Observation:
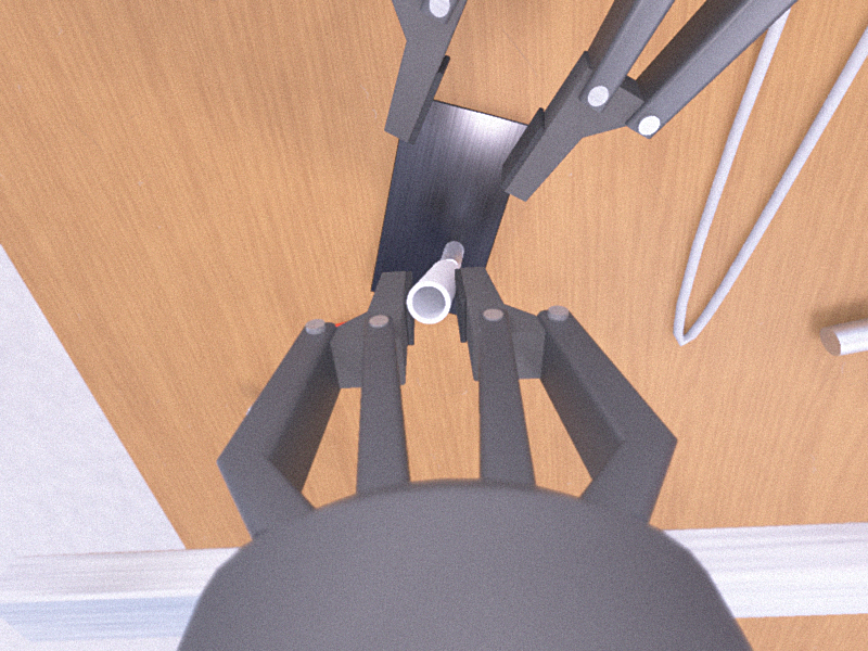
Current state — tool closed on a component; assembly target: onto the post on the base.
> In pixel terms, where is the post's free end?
(449, 267)
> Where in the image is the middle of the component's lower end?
(445, 274)
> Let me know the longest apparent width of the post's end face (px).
17
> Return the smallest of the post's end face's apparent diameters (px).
16
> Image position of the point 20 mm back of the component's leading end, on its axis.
(439, 284)
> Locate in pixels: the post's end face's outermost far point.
(447, 274)
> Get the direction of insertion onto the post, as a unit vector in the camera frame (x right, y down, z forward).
[0.15, -0.45, 0.88]
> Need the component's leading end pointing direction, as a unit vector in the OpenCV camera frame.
[0.15, -0.25, 0.96]
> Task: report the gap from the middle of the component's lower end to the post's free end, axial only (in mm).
13.3
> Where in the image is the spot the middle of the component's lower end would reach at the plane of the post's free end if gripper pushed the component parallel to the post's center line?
(449, 262)
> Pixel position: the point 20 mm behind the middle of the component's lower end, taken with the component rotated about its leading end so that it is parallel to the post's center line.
(439, 297)
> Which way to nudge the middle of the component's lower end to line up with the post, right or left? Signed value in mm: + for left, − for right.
-0.6
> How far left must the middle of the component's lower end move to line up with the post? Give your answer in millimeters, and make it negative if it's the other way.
-0.6
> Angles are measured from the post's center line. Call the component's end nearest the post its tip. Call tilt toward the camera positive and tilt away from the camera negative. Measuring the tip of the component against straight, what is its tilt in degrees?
-12°
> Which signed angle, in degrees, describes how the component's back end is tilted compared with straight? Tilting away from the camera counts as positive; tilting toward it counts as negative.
-12°
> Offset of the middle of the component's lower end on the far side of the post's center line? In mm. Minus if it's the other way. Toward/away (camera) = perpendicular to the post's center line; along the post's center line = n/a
-1.8
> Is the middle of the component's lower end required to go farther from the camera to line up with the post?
yes
